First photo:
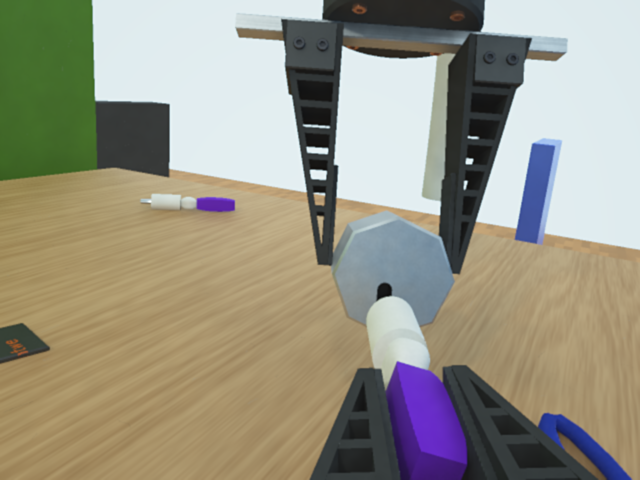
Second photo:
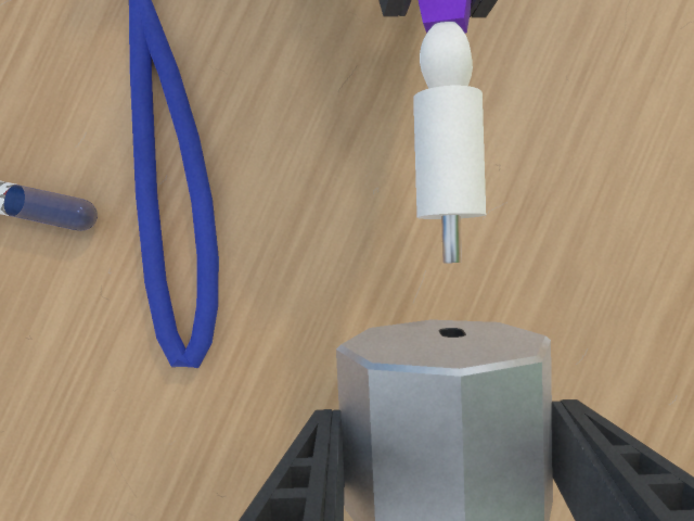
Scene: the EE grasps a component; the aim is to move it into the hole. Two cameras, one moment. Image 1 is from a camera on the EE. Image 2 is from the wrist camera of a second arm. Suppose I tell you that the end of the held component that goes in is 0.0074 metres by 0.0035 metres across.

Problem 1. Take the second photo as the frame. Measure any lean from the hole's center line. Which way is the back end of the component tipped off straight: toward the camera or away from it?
The back end is tipped away from the camera.

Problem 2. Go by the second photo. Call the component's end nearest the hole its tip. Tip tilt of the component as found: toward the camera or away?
As found, the tip is tilted 6° toward the camera.

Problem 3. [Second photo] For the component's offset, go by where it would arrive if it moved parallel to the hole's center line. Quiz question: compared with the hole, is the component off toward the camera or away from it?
Away from it
